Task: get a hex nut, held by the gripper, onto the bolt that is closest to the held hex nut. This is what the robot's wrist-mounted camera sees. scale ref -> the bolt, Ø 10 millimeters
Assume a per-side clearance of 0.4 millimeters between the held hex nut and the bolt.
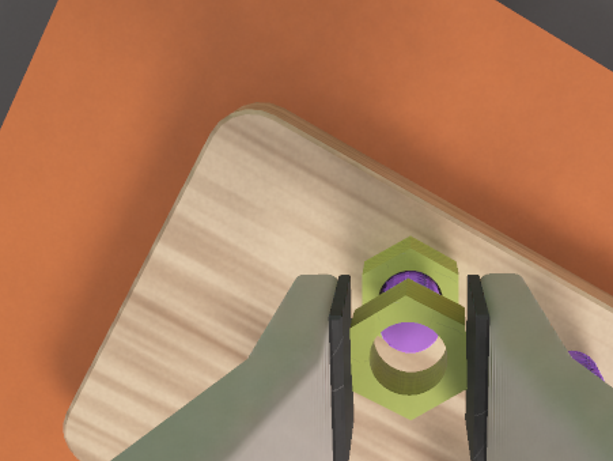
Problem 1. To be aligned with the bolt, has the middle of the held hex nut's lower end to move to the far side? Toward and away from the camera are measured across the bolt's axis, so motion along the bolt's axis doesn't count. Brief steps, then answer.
Leading end at (410, 337), bolt at (410, 324)
Gap along the axis ≈ 7.4 mm
Pushed straight on, it lands at (410, 320)
Its miss has a component of 4.2 px to the near side
Scale that way ≈ 6.08 px/mm
Offset = 4.2 / 6.08 = 0.7 mm
Answer: yes
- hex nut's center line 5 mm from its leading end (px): (409, 350)
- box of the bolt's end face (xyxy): [380, 295, 441, 353]
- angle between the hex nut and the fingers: 2 degrees
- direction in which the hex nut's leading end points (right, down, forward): [0.05, -0.29, 0.96]
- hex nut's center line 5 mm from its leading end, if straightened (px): (410, 350)
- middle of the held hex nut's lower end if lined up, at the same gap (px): (410, 342)
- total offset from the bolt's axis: 0.7 mm
